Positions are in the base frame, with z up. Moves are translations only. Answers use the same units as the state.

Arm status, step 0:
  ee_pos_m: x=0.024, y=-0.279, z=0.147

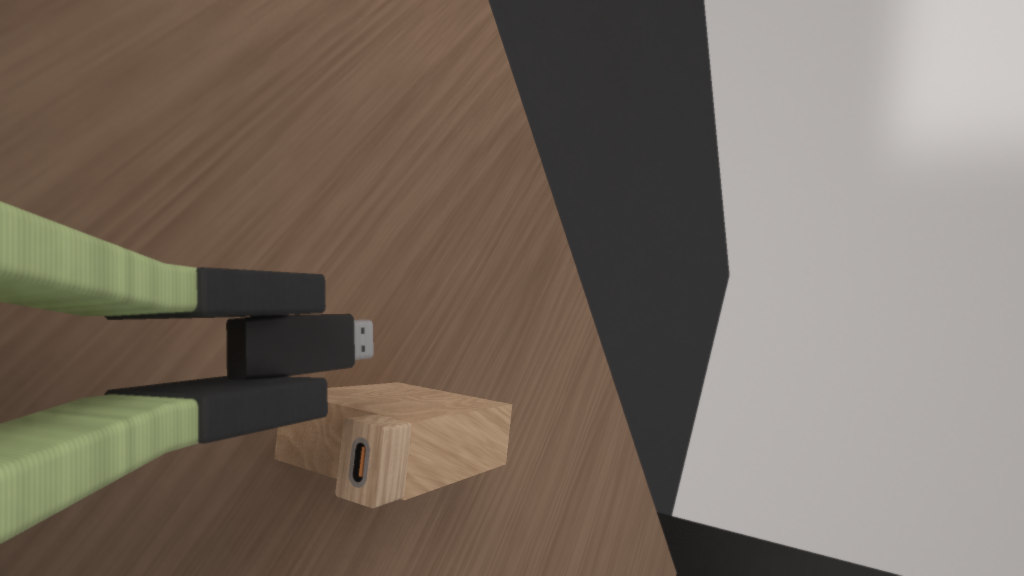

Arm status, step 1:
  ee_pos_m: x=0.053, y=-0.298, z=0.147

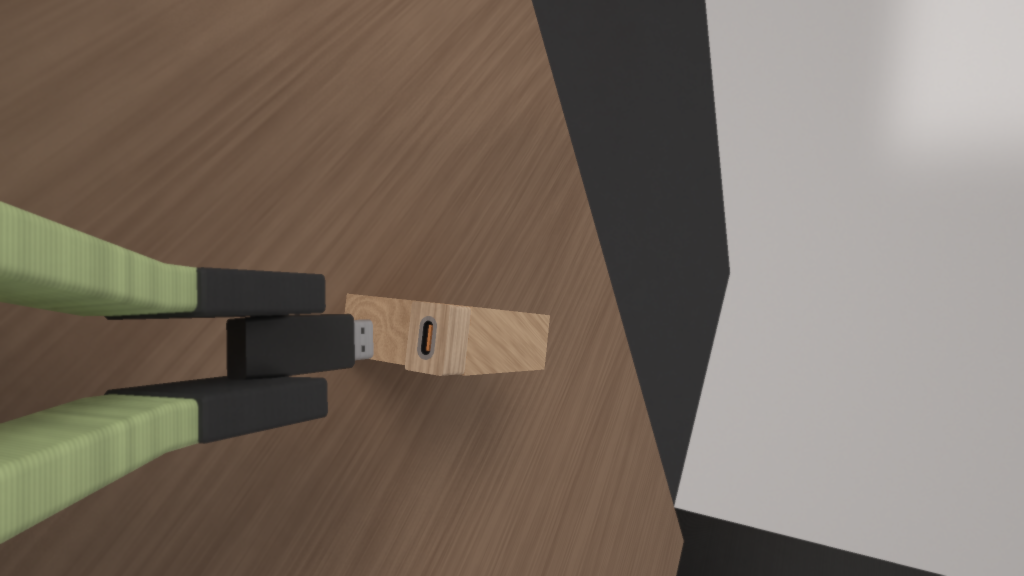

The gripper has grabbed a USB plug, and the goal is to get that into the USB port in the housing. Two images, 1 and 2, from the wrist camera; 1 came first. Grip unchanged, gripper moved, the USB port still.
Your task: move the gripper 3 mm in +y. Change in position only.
x=0.000, y=0.003, z=0.000

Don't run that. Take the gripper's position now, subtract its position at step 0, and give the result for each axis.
x=0.029, y=-0.019, z=0.000
